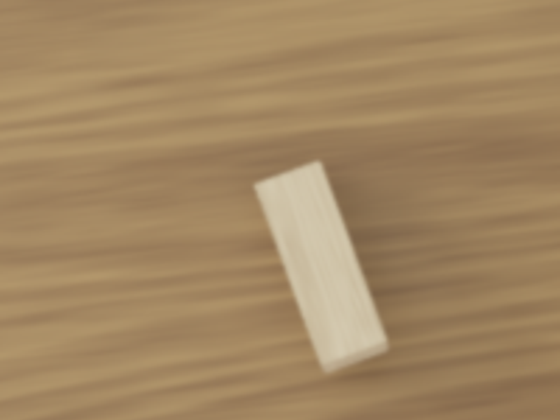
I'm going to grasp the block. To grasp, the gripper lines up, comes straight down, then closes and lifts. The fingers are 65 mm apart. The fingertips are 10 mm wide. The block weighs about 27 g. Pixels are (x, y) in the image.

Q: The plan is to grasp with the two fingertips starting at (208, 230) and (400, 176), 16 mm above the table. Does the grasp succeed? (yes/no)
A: yes
